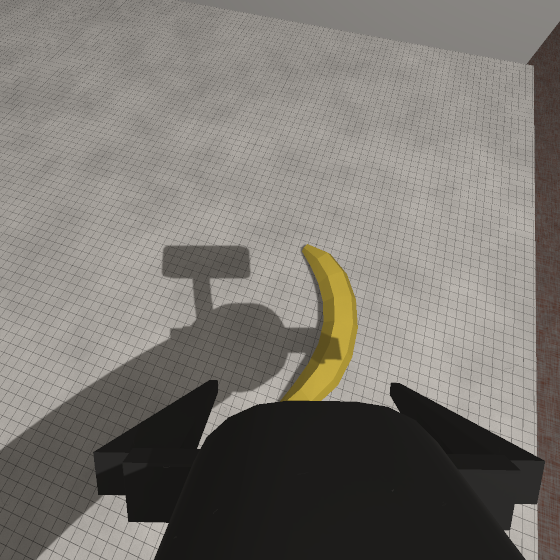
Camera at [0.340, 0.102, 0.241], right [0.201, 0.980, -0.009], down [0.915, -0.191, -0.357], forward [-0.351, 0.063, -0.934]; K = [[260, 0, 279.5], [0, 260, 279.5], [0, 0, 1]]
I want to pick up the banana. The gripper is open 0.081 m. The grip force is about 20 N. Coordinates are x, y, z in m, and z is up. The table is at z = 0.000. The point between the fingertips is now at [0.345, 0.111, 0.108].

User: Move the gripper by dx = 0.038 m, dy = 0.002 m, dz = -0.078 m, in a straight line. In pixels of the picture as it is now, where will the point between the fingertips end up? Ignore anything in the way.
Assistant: [310, 440]

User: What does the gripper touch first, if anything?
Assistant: Nothing
